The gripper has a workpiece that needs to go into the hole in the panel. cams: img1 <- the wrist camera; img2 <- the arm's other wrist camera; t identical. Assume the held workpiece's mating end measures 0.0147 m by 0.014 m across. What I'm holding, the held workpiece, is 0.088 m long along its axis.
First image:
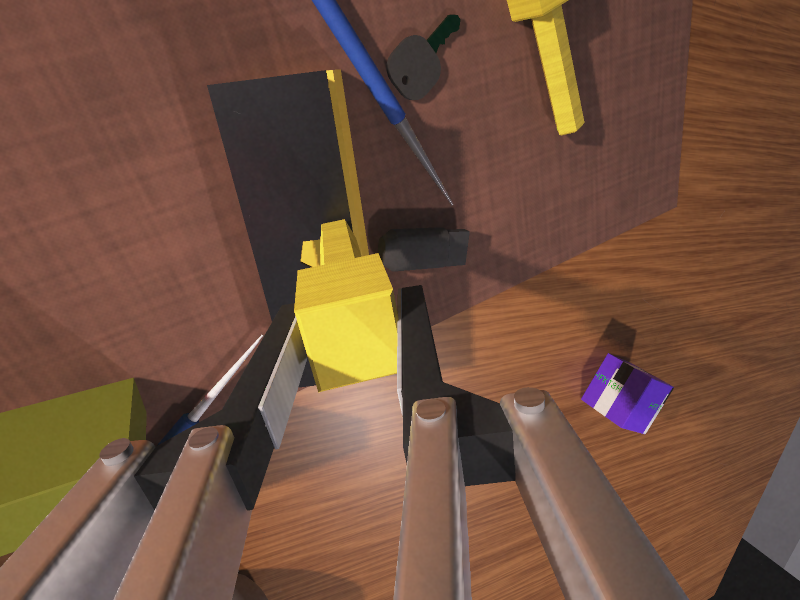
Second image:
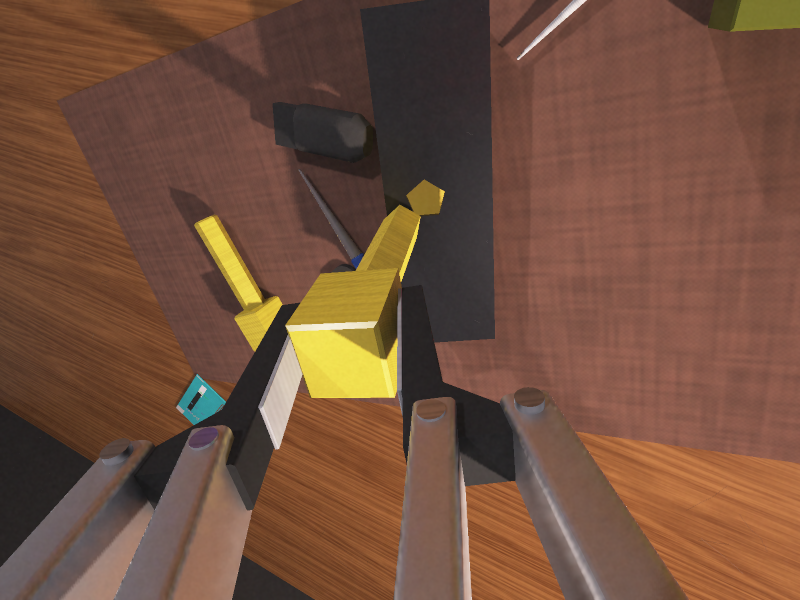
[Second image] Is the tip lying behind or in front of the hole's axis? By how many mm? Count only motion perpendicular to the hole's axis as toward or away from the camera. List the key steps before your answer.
The second image: tip at x=403, y=222, hole at x=425, y=199
The first image: tip at x=336, y=236, hole at x=317, y=255
Let g be the gap along the axis, d the offset away from the second image's camera, and s the offset to the right in the second image
s ≈ -8.1 mm
In the second image it looks 8.7 mm out along the axis: 0.28 g + 0.96 d + 0.08 s = 8.7
In the first image it looks -9.5 mm out along the axis: 0.37 g - 0.89 d + 0.27 s = -9.5
Solving: g = 2.1 mm, d = 9.1 mm
So: behind, 9.1 mm
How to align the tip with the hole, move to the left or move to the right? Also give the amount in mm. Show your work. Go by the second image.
Tip at x=403, y=222, hole at x=425, y=199
Gap along the axis ≈ 2.1 mm
Pushed straight in, it lands at x=403, y=220
Its miss has a component of 20.6 px to the left
Scale that way ≈ 2.56 px/mm
Offset = 20.6 / 2.56 = 8.0 mm
So: right, 8.0 mm
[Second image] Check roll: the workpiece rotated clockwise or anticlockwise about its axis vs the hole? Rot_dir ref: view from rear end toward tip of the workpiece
anticlockwise
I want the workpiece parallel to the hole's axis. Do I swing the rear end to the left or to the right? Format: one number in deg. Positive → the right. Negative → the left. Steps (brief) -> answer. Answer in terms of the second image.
Tip at x=403, y=222
50 mm back along its center line: x=376, y=284
If it were straight, that would be at x=395, y=278
The difference has a component of 19.3 px to the left
At about 3.35 px/mm, that's 19.3 / 3.35 = 5.8 mm
Its rear end leans asin(5.8 / 50) = 7° that way, so its tip points to the right
So: 7
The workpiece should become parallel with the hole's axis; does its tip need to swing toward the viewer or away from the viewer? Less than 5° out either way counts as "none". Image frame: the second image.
none
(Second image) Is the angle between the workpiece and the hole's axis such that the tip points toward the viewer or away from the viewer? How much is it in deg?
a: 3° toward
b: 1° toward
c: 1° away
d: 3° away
a
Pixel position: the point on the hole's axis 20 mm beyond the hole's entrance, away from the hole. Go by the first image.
x=311, y=274
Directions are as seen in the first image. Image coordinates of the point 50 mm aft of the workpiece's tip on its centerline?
x=344, y=281
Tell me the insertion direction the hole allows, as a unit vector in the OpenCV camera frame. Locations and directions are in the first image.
[-0.05, -0.45, 0.89]
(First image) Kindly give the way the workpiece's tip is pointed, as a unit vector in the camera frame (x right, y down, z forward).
[-0.17, -0.40, 0.90]
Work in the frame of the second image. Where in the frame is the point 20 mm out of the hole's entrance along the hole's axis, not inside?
x=425, y=216
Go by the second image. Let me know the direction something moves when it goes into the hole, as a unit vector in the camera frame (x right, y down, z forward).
[0.05, -0.48, 0.88]
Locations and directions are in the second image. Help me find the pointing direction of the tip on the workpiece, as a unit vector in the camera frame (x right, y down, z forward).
[0.17, -0.51, 0.84]
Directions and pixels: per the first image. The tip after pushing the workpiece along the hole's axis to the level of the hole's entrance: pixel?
x=337, y=234
